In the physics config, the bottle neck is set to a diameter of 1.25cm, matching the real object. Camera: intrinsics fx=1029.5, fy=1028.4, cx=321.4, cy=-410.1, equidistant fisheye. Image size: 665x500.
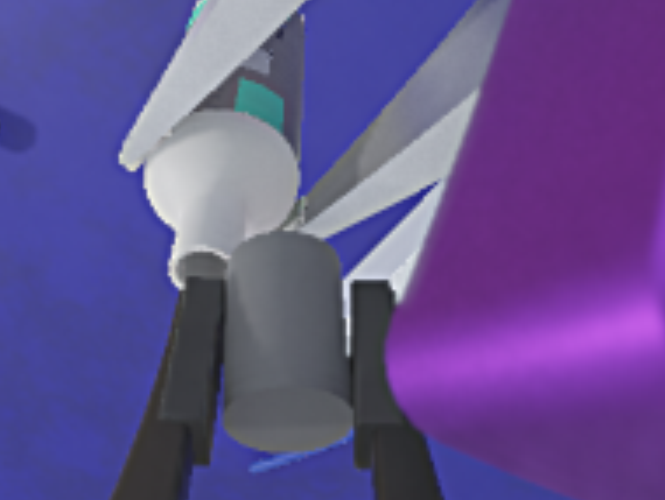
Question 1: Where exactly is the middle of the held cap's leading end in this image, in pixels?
(283, 266)

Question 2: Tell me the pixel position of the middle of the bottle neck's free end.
(204, 273)

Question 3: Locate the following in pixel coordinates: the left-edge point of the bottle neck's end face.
(168, 267)

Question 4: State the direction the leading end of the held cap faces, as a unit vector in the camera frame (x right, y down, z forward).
[-0.05, -0.17, 0.98]

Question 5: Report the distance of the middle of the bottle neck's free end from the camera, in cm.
19.3 cm

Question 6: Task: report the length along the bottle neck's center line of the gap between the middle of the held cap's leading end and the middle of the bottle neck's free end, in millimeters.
12.2

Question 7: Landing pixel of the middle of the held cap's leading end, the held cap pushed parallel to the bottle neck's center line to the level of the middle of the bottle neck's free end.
(286, 225)

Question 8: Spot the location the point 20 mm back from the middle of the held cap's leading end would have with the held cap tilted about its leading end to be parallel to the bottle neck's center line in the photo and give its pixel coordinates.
(278, 344)

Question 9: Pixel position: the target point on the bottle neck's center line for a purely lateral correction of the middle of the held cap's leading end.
(197, 314)

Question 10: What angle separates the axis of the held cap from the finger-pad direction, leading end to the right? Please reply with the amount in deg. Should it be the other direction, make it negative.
-2.8

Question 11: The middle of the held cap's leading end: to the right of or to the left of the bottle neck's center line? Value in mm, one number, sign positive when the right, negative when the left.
12.9

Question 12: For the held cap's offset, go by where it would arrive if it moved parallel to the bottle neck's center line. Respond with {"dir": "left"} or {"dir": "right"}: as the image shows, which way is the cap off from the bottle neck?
{"dir": "right"}

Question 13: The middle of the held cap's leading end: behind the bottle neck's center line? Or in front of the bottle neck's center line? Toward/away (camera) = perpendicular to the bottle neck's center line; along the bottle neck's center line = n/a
In front

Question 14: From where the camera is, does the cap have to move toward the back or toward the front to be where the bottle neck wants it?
back

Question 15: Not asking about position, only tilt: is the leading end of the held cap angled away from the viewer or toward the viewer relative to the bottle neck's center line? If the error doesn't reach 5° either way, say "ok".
Toward

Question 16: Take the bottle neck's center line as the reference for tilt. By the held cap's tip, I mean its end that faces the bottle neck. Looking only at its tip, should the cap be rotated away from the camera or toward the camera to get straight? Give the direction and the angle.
Away from the camera, 9.7°
